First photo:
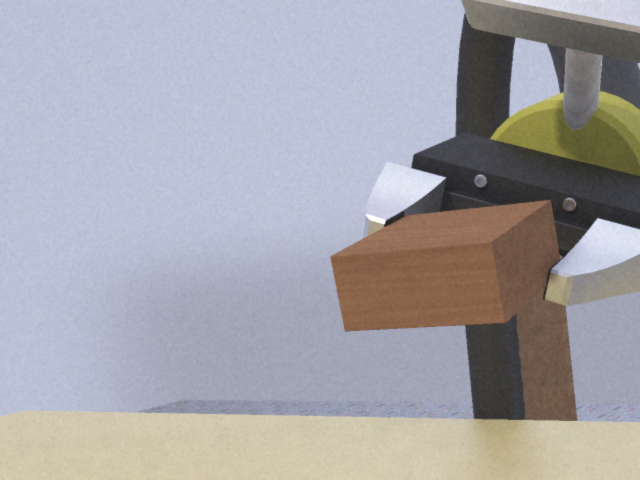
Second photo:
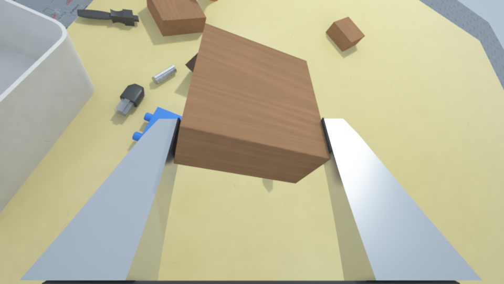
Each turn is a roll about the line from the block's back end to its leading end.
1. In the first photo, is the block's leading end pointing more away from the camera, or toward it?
Toward

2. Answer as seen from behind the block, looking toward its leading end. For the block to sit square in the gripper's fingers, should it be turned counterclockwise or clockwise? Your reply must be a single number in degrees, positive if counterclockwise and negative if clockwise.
21

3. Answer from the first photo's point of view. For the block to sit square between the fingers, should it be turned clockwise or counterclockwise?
Clockwise

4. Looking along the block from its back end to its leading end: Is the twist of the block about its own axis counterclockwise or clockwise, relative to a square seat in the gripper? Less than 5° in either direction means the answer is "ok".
Clockwise

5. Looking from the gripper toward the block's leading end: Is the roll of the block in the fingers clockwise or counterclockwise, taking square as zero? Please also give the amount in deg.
21° clockwise
